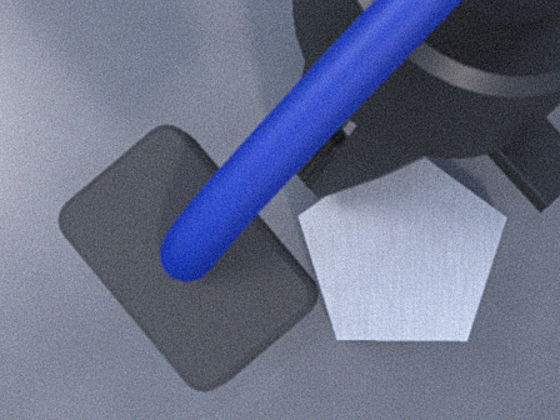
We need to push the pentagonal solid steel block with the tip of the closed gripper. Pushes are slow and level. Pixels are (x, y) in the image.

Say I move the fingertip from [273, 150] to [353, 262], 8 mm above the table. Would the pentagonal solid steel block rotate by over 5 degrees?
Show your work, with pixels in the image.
In the image, it goes mostly down.
The center of mass is at [401, 252].
The push's line passes left of the center of mass.
Pushing down, left of the center of mass, turns it counterclockwise.
Answer: Yes
